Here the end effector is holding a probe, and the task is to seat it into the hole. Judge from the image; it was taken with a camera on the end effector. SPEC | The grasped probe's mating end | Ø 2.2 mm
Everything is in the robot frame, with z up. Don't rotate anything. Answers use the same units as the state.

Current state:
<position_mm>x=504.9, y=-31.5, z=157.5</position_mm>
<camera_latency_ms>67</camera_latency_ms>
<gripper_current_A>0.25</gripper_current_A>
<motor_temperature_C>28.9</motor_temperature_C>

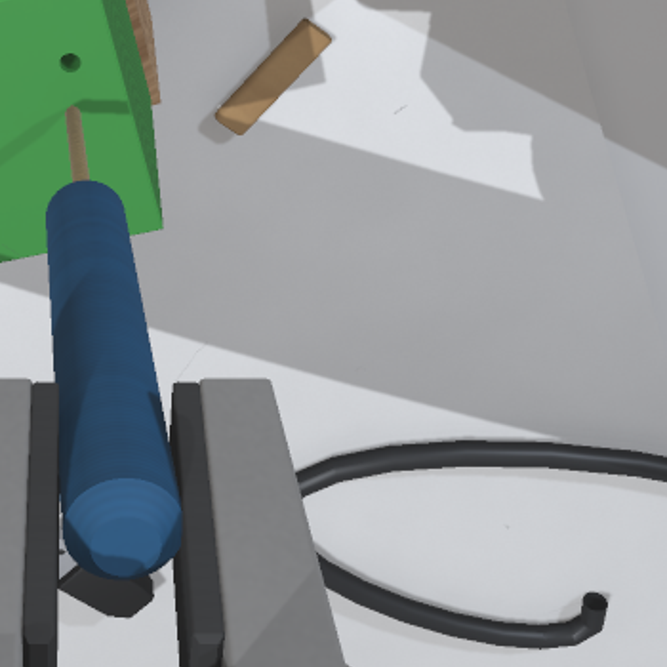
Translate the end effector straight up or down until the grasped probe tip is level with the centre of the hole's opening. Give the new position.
x=504.9, y=-31.5, z=157.3
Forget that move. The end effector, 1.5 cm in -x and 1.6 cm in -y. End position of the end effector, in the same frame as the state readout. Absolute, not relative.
x=489.9, y=-47.5, z=157.5
